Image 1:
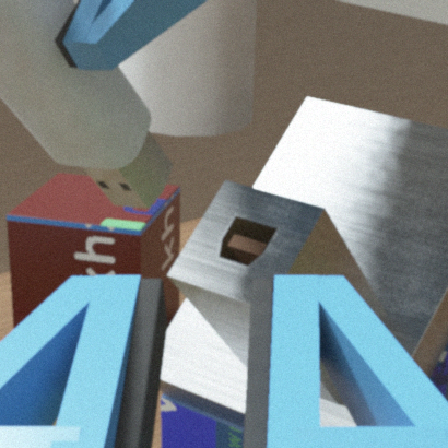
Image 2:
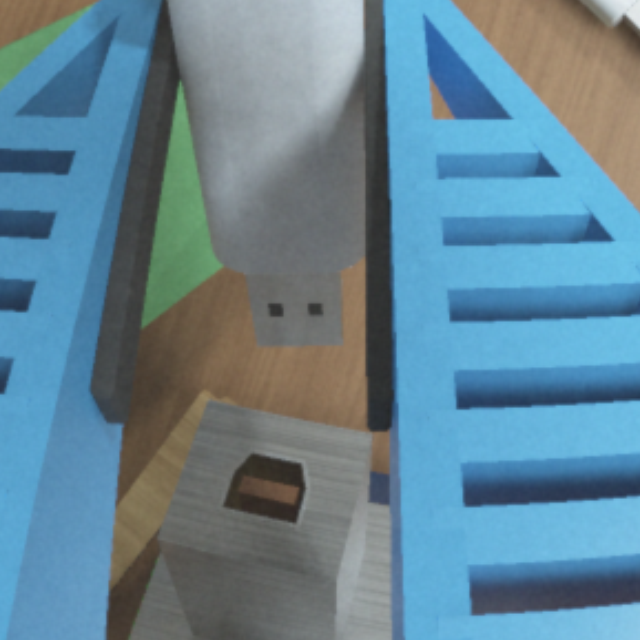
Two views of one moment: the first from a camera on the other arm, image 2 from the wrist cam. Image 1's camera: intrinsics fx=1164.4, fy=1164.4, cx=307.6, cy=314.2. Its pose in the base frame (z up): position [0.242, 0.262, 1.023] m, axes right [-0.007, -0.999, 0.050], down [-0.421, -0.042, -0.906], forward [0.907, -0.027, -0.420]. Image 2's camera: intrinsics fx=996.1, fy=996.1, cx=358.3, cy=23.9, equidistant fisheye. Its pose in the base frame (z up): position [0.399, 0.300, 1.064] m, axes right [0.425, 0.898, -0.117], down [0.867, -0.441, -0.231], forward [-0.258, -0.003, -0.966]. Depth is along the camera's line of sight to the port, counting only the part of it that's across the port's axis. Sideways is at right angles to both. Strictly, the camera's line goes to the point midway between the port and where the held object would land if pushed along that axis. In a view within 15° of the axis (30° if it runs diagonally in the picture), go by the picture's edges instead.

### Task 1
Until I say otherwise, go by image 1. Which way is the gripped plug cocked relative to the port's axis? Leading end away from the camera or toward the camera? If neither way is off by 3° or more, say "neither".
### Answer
Away
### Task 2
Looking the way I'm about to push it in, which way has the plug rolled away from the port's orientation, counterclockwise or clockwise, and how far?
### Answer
Counterclockwise, 12.0°.
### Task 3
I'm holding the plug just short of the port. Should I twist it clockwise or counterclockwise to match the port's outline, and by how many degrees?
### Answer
Clockwise, 12.0 degrees.
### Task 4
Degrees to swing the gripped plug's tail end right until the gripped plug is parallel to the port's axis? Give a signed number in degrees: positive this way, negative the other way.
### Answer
-0.6
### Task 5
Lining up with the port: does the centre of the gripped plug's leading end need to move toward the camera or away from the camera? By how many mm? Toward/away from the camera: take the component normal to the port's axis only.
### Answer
Away, 1.0 mm
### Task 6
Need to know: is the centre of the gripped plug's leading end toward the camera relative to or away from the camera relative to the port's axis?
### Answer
Toward
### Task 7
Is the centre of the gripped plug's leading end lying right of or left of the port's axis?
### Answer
Left
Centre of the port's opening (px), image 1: (245, 242)
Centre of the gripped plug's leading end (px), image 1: (140, 185)
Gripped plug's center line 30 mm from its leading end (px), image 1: (34, 49)
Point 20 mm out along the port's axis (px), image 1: (192, 168)
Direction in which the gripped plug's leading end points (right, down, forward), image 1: [0.29, 0.44, 0.85]
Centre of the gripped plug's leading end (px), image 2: (301, 317)
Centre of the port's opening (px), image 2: (268, 486)
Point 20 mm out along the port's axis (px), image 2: (258, 393)
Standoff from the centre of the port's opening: 24.2 mm
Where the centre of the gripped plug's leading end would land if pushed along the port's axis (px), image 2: (305, 440)
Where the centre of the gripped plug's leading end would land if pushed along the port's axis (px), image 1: (210, 273)
